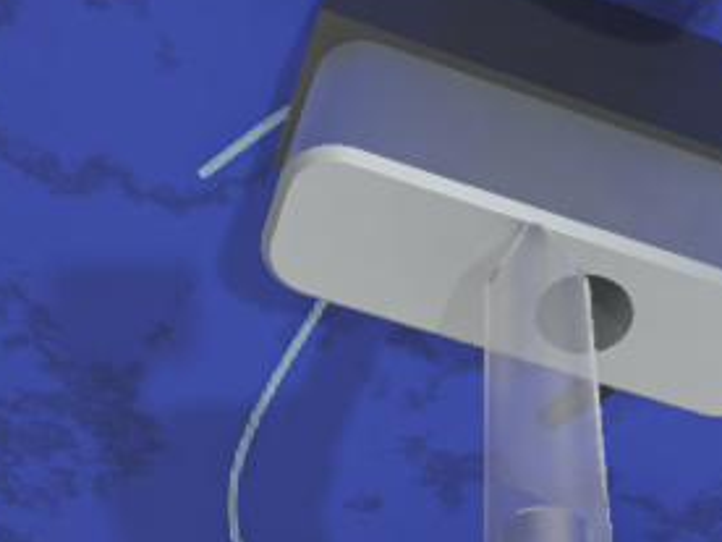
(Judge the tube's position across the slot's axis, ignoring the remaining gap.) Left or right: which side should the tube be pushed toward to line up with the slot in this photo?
right
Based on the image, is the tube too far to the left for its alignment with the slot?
Yes
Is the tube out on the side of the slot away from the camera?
No
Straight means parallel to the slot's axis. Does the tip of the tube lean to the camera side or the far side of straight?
It leans to the camera side, by 10°.
